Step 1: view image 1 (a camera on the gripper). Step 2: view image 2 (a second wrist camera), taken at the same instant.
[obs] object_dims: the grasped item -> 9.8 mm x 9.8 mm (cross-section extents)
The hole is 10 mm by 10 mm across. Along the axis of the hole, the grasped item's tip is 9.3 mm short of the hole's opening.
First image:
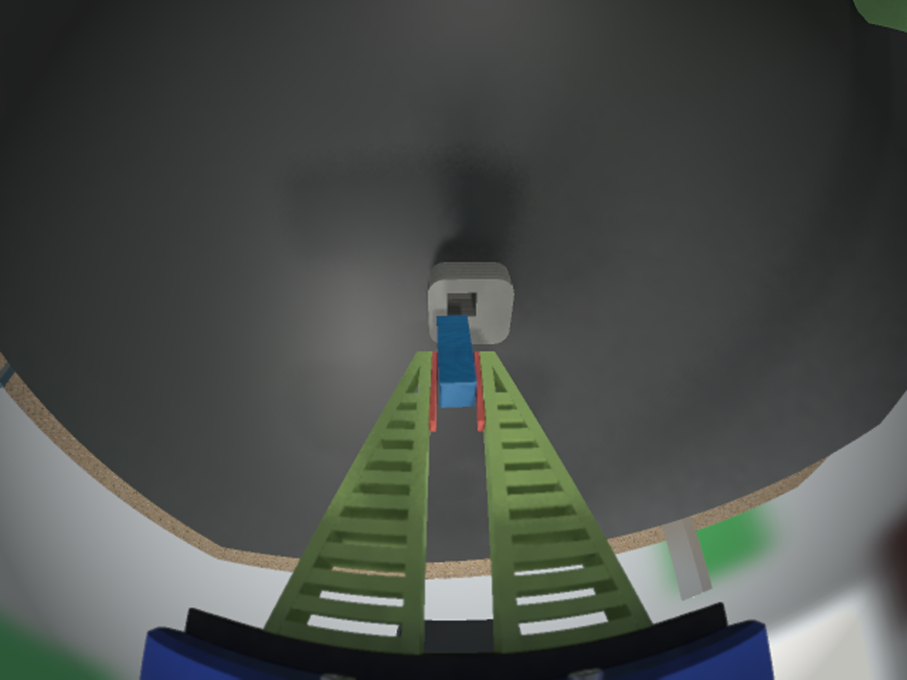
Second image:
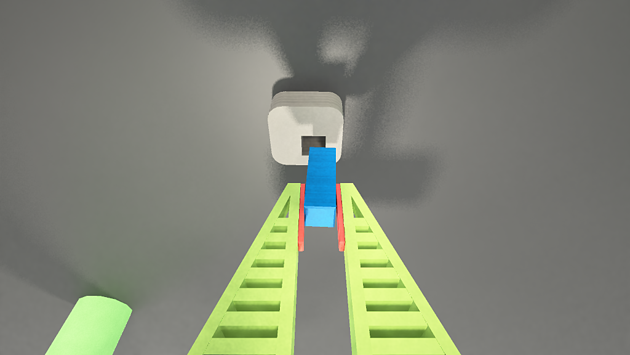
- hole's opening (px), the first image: (461, 305)
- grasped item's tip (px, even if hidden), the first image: (451, 326)
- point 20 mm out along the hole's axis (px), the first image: (464, 343)
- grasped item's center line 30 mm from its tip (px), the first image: (457, 396)
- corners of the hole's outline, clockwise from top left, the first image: (447, 293), (477, 292), (475, 316), (447, 316)
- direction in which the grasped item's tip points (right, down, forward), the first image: [-0.05, -0.65, 0.75]
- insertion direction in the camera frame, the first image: [-0.02, -0.67, 0.75]
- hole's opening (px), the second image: (313, 146)
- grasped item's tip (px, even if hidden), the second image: (322, 156)
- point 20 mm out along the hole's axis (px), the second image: (312, 179)
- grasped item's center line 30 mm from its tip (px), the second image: (319, 217)
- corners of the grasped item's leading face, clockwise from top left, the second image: (311, 147), (334, 147), (333, 165), (311, 164)
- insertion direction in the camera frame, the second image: [0.02, -0.68, 0.73]
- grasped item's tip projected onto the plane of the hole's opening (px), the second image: (322, 142)
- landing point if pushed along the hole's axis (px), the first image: (451, 309)
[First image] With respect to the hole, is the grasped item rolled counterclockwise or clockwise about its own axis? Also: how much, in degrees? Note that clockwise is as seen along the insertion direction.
0°
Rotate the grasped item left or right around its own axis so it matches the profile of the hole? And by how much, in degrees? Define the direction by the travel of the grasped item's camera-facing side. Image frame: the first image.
0°
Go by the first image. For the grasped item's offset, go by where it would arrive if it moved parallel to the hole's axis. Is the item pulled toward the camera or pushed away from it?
pushed
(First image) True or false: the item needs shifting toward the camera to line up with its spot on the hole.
True
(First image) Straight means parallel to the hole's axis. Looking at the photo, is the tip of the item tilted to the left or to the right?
To the left.
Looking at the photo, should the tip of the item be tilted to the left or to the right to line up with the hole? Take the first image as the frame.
To the right.
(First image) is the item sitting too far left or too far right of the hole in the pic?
too far left
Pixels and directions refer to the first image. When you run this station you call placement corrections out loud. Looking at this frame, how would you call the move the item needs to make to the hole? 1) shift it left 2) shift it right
2
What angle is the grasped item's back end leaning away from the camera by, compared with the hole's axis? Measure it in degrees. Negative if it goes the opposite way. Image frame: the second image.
+1
